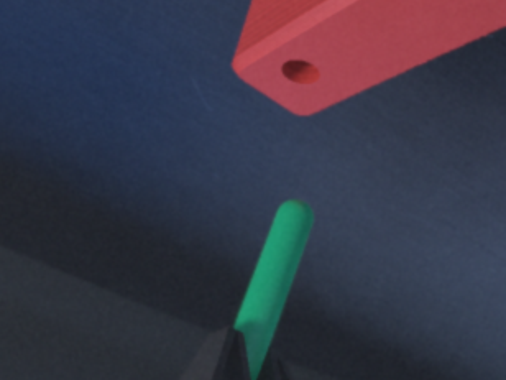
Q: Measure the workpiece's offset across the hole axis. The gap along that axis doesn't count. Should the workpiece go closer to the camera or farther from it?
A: Closer

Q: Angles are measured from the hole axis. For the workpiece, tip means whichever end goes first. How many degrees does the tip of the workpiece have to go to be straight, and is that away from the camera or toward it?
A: 5.7°, away from the camera

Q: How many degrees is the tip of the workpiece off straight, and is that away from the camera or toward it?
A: 5.7°, toward the camera

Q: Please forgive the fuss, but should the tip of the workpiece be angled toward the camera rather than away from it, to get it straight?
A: No

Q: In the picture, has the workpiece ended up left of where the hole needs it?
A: No

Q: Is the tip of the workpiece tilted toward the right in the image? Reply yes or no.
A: yes

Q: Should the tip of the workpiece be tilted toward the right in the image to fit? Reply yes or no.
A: no

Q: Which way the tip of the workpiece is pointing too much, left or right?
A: It points too much to the right.
